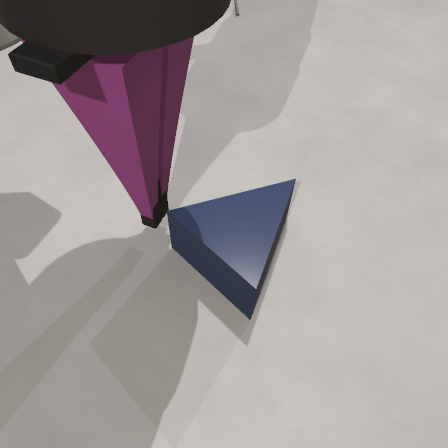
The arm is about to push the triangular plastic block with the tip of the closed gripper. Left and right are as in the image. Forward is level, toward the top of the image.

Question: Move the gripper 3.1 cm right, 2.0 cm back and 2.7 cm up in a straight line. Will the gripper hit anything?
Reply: Yes.
